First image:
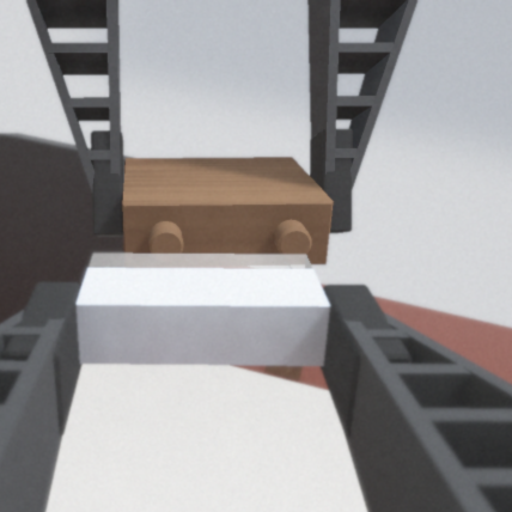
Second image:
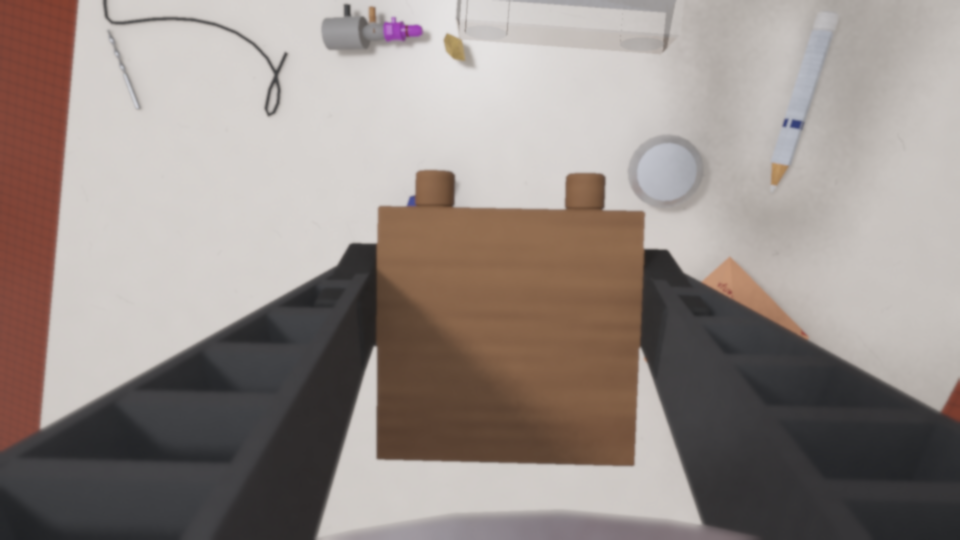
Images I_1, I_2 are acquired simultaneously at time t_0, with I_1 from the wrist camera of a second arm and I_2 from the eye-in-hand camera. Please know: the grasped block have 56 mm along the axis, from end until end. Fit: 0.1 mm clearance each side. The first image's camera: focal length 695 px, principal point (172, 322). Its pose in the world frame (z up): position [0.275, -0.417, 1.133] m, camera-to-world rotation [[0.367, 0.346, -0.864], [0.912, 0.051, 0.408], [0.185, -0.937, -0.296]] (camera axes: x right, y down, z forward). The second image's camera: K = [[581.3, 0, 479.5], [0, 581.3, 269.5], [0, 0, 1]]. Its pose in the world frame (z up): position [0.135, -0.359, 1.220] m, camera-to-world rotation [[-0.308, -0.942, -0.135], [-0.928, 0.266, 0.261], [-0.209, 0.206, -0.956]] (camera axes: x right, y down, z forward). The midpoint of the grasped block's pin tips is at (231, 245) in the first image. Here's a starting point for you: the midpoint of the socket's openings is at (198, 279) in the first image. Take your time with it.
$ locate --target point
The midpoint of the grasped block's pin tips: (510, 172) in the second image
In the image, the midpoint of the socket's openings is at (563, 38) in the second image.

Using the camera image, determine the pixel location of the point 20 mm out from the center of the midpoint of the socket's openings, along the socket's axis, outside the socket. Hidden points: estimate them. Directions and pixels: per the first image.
(196, 244)
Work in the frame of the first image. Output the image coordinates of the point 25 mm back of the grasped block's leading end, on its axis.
(219, 213)
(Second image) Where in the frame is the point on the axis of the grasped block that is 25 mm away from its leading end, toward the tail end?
(507, 298)
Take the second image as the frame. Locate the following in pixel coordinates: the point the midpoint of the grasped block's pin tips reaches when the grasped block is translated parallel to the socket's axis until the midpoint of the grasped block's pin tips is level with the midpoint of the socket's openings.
(521, 39)
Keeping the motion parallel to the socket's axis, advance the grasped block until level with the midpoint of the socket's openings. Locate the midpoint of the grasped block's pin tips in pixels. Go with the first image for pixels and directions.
(239, 290)
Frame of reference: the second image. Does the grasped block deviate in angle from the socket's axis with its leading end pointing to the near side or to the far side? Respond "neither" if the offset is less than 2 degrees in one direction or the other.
neither
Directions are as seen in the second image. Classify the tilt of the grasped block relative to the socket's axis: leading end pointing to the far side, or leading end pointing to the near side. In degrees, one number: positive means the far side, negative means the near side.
0
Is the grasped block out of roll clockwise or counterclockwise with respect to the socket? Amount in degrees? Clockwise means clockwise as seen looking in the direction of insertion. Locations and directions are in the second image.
0 degrees
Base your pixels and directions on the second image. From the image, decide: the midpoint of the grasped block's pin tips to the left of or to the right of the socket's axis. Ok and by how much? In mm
8 mm left
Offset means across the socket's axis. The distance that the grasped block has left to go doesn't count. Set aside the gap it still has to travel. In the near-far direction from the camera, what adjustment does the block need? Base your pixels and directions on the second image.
Move it nearer the camera.
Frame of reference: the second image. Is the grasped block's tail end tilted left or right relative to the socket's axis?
right
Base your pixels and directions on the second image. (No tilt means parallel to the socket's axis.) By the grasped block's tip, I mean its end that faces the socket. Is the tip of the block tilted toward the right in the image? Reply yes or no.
no
